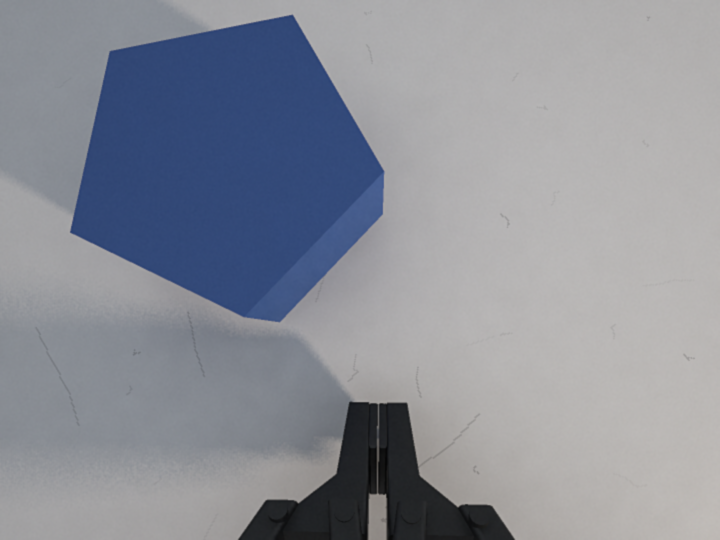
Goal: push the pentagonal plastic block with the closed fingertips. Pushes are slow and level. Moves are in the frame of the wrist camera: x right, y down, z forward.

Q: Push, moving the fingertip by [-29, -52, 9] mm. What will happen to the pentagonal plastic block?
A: It slides along with almost no turn.

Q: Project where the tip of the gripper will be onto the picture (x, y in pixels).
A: [285, 255]

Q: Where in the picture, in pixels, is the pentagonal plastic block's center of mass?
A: [242, 180]

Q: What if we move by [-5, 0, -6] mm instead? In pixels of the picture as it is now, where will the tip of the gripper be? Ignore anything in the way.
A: [361, 434]
